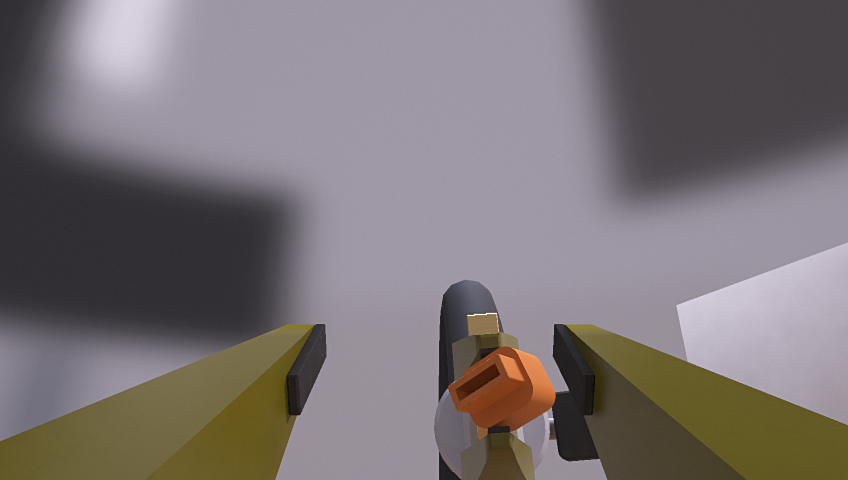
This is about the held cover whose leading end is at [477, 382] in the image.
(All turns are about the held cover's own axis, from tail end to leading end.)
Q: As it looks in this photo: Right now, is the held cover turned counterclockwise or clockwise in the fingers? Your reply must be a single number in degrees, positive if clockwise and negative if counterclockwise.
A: -20

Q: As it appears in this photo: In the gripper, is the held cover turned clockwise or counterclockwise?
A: counterclockwise

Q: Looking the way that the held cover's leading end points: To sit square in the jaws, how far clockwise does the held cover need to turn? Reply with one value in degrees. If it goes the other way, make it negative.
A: -20

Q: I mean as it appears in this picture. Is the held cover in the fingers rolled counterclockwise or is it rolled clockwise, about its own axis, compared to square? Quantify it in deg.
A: counterclockwise, 20°
